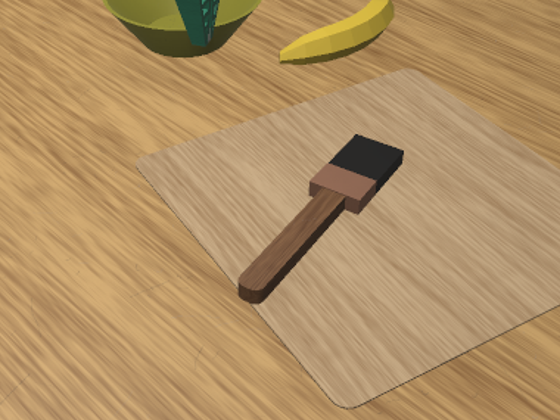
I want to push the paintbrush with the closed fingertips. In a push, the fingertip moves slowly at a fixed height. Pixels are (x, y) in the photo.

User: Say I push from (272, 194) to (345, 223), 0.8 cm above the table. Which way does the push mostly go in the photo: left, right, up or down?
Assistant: right

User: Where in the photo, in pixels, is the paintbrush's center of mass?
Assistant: (330, 201)

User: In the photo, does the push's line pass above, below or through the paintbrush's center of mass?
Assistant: Below it

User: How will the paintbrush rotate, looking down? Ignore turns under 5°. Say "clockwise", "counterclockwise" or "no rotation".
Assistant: counterclockwise
